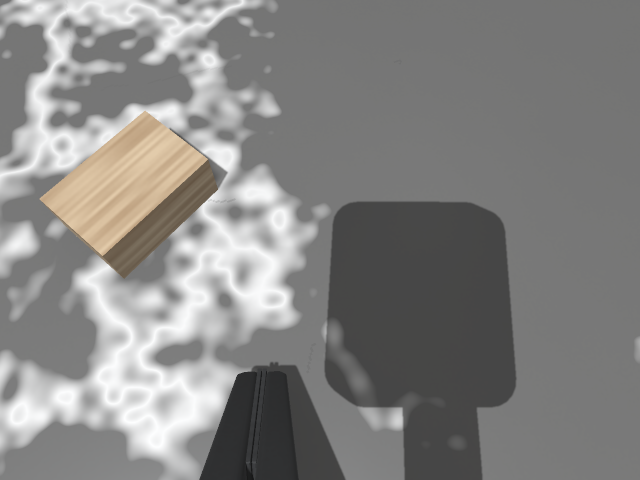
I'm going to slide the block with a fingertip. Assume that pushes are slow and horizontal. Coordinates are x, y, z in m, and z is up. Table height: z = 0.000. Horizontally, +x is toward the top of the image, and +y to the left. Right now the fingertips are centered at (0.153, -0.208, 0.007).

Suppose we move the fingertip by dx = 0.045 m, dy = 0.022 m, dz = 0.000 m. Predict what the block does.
It slides, and turns counterclockwise by about 25° (seen from above).

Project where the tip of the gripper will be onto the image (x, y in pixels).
(174, 187)

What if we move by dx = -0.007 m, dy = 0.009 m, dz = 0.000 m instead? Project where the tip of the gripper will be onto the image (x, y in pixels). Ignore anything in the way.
(214, 423)
